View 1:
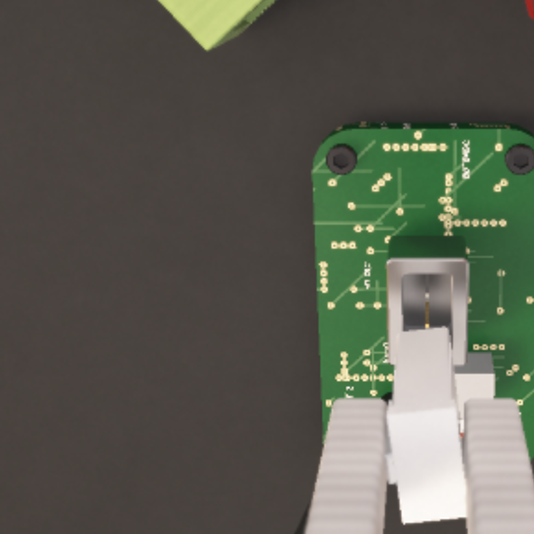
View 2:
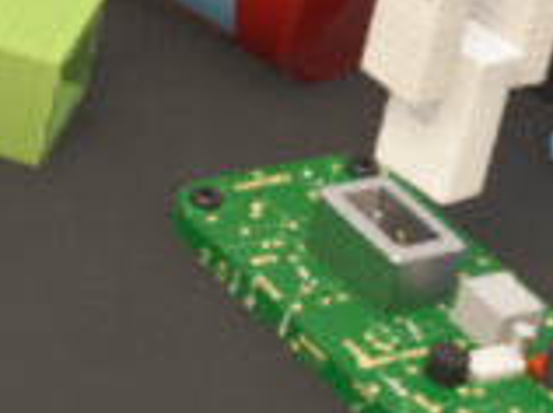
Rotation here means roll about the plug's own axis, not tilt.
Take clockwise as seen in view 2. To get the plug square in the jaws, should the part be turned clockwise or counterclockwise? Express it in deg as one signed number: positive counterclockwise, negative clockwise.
-7
